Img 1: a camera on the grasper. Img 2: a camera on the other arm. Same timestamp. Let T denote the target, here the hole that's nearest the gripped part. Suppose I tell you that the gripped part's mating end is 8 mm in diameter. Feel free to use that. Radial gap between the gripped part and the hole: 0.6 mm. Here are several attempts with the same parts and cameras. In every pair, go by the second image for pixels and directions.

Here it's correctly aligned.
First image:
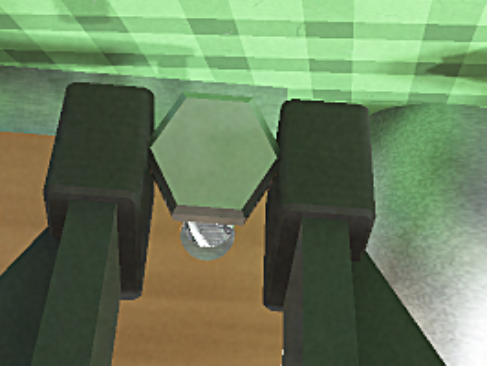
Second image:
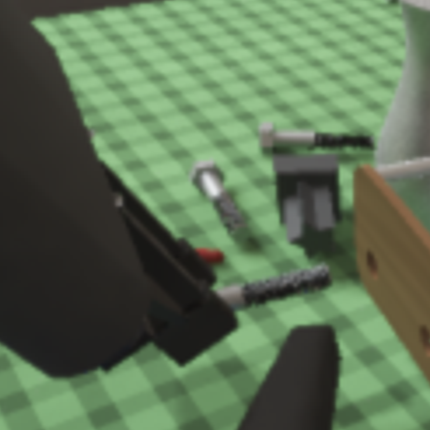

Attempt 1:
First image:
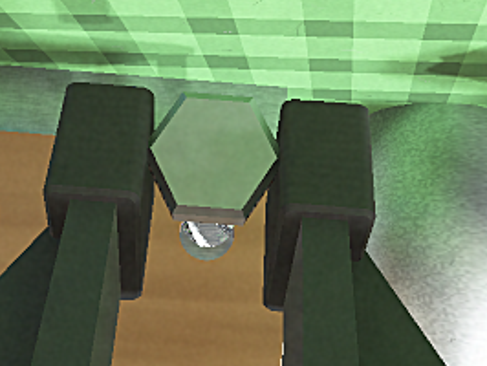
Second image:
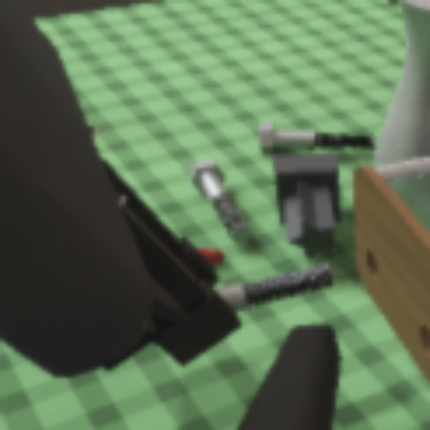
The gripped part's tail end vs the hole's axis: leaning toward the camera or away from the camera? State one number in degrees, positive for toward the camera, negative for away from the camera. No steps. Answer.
0
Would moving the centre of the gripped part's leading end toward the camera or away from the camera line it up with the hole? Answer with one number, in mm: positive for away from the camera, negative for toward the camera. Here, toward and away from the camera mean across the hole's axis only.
0
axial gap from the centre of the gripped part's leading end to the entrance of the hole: 14 mm

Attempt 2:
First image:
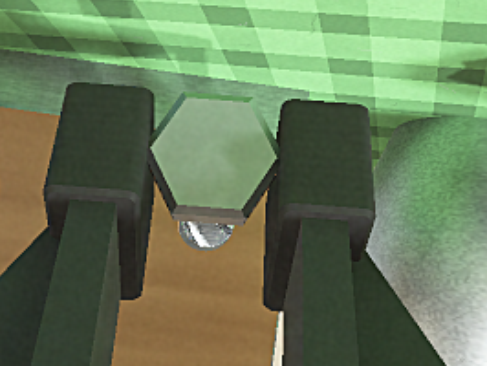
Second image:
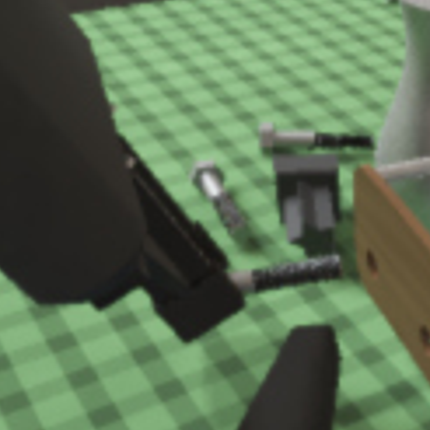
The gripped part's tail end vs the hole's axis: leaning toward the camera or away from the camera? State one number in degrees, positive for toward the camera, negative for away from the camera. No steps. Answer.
-2
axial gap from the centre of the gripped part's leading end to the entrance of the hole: 10 mm

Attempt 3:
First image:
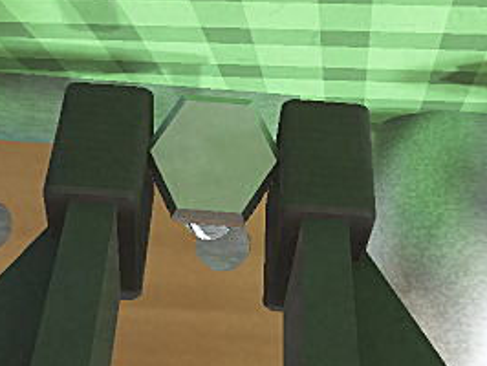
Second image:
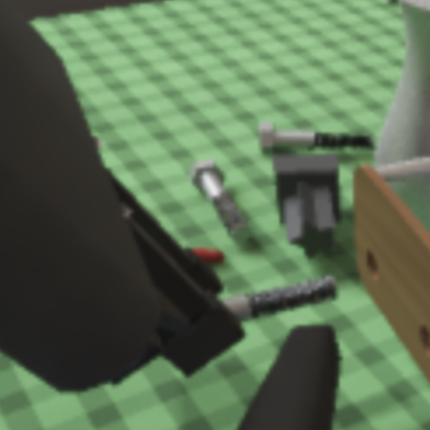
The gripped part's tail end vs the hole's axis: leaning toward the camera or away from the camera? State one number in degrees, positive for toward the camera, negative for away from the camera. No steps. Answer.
1
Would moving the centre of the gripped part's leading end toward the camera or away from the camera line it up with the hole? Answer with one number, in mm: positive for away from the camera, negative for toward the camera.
0
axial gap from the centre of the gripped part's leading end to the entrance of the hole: 14 mm
